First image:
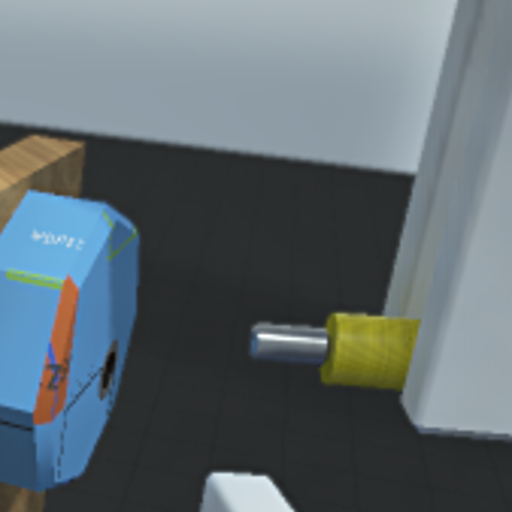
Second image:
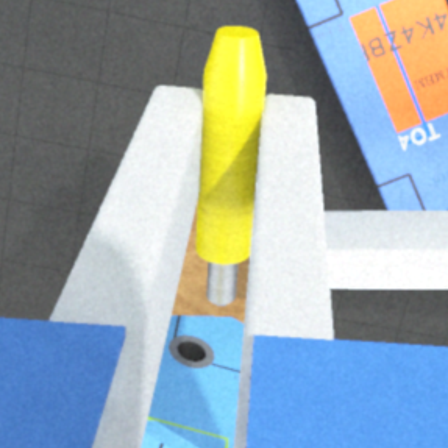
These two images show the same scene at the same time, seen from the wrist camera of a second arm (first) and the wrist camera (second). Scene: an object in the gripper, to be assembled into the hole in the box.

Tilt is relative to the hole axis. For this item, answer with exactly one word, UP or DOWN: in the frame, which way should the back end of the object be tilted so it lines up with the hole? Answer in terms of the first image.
DOWN

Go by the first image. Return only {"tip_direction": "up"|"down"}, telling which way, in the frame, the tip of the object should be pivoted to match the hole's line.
{"tip_direction": "up"}

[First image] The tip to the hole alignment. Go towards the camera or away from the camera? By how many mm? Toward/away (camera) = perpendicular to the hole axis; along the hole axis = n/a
Away, 4.2 mm

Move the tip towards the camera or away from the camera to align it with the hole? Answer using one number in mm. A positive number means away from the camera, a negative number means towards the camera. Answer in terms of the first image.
4.2

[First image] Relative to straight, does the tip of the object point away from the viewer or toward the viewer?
toward
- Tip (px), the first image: (250, 341)
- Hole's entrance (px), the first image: (108, 369)
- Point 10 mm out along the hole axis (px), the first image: (170, 384)
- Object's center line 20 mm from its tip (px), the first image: (393, 353)
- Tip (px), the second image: (220, 298)
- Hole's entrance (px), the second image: (191, 351)
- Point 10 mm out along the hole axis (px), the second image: (206, 312)
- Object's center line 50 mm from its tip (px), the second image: (237, 41)
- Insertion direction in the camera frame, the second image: [-0.34, 0.89, 0.30]
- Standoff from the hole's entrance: 20.4 mm
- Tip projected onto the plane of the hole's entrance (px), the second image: (188, 384)
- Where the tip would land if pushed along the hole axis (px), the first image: (115, 313)

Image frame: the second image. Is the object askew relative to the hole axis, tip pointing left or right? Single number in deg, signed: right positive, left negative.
14.2

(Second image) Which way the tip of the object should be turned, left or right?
It should be turned to the left.
